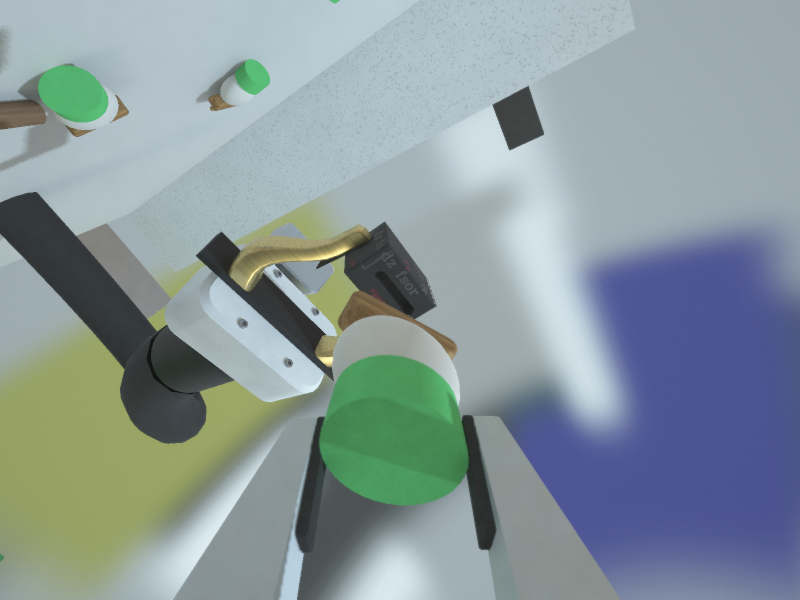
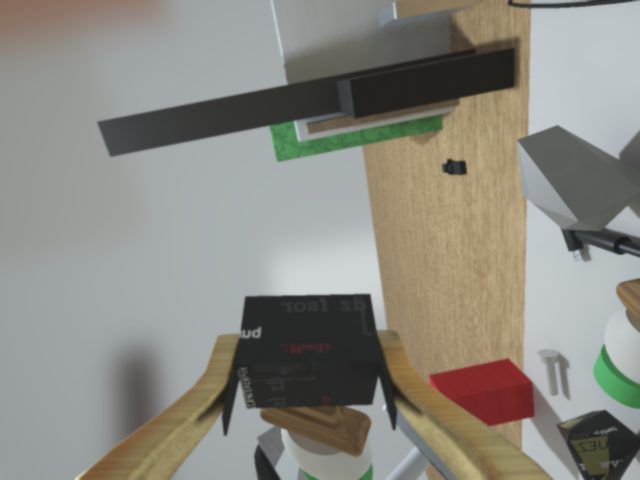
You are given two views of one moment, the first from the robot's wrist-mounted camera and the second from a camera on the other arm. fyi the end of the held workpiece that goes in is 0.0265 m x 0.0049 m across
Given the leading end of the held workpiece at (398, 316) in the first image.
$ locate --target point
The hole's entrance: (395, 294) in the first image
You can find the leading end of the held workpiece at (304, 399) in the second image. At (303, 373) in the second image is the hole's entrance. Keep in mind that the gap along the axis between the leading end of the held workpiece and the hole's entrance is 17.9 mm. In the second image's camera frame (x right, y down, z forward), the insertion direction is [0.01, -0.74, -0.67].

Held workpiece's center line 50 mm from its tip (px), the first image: (396, 389)
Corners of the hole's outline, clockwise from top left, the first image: (372, 276), (382, 269), (416, 311), (406, 317)
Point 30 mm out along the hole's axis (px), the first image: (402, 334)
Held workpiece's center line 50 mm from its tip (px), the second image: (329, 449)
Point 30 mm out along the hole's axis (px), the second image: (304, 414)
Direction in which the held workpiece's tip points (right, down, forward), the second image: [-0.20, -0.71, -0.67]
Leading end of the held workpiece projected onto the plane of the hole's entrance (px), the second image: (303, 373)
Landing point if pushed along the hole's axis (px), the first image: (395, 294)

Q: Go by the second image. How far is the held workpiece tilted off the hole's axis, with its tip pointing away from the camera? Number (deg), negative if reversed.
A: 0

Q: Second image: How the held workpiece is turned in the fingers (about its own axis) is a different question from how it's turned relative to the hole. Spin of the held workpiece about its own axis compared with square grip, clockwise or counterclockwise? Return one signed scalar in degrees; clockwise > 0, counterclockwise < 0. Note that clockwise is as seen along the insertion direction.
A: +30

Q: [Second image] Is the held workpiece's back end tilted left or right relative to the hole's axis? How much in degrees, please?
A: Right, 12 deg

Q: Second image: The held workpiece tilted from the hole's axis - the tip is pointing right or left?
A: Left

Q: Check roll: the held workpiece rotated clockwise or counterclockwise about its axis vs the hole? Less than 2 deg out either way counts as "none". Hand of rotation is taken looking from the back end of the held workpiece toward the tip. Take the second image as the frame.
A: Counterclockwise

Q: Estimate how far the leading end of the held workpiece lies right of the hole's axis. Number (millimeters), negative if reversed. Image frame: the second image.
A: 0

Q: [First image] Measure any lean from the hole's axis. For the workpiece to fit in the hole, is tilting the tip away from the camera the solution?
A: No

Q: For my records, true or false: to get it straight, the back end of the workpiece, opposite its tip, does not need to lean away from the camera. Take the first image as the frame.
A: False
